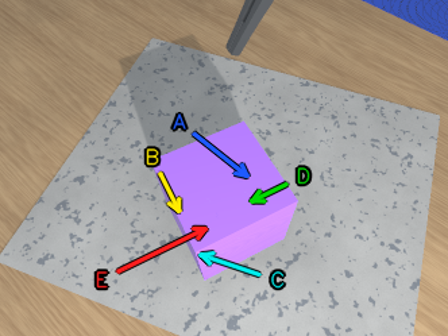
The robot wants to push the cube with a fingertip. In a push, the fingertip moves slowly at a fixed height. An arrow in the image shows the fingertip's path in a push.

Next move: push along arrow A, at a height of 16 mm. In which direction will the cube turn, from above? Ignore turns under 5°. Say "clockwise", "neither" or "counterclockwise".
clockwise
